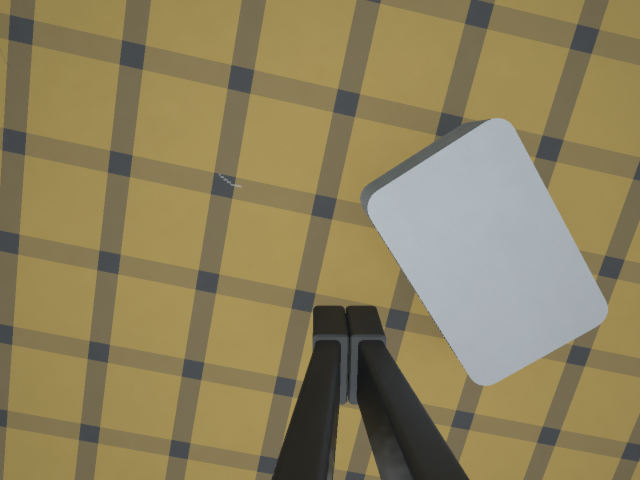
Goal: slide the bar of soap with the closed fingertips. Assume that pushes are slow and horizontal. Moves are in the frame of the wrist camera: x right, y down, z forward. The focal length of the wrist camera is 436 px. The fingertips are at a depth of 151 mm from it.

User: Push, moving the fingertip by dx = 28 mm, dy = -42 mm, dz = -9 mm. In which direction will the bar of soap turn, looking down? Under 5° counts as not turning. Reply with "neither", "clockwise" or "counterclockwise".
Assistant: clockwise
